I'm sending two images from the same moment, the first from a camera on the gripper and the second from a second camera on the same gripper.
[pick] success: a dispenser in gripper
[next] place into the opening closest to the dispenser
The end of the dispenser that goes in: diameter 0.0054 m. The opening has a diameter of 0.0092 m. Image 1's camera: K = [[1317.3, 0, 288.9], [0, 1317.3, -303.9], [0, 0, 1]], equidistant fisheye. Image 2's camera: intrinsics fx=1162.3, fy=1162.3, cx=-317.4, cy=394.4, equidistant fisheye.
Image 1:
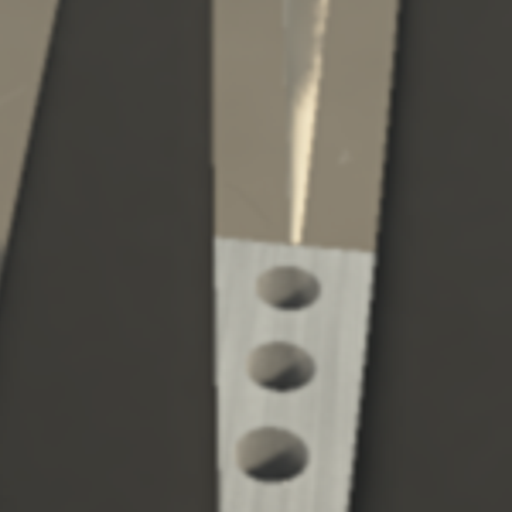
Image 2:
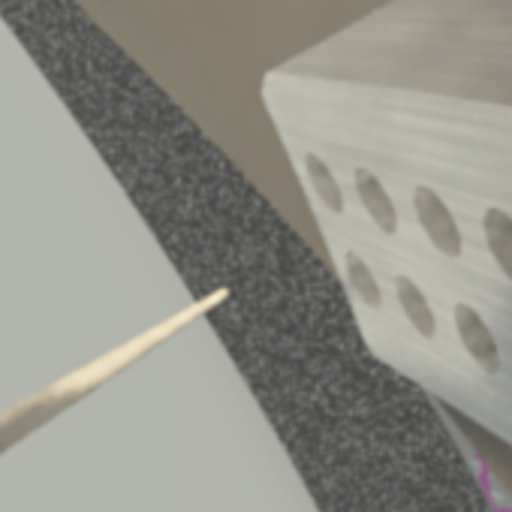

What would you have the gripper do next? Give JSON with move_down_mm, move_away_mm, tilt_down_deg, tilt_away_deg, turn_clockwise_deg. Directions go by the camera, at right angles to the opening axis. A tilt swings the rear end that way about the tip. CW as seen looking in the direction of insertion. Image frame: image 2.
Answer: {"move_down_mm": -0.2, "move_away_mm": 0.8, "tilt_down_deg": -3, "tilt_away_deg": -1, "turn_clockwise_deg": 0}
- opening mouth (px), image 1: (280, 366)
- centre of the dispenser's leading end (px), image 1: (295, 240)
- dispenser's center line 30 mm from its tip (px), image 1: (303, 32)
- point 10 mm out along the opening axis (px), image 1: (286, 314)
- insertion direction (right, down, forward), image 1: [-0.08, 0.95, 0.31]
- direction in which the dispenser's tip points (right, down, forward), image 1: [-0.03, 0.95, 0.31]
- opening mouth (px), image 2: (376, 201)
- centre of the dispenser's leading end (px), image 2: (225, 291)
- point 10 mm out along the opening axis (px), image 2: (313, 238)
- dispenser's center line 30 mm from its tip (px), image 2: (19, 421)
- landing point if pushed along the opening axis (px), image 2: (378, 201)
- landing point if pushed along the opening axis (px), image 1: (280, 370)
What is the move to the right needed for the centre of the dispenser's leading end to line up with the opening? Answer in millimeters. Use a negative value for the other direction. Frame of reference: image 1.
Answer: 0
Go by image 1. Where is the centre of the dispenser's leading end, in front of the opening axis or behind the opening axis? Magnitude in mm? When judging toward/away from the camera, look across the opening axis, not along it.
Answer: in front, 1 mm
